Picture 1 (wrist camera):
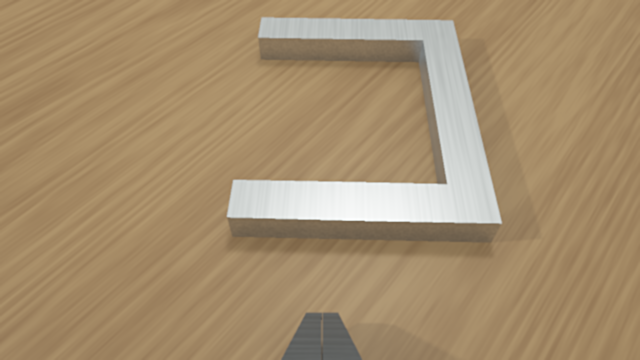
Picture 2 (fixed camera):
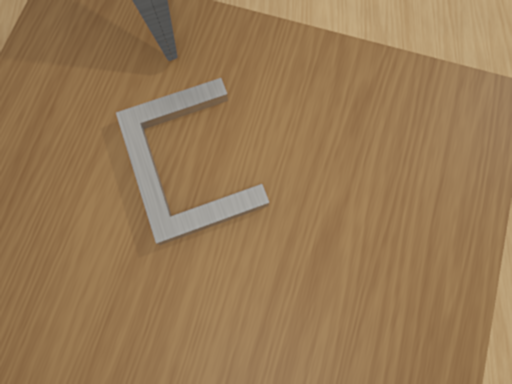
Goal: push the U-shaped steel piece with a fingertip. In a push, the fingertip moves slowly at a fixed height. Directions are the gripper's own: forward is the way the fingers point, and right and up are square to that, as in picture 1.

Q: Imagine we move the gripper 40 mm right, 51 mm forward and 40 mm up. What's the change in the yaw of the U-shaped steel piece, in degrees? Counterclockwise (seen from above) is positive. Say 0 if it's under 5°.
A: 12

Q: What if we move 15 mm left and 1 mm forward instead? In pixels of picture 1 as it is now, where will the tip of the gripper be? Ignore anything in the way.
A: (269, 325)
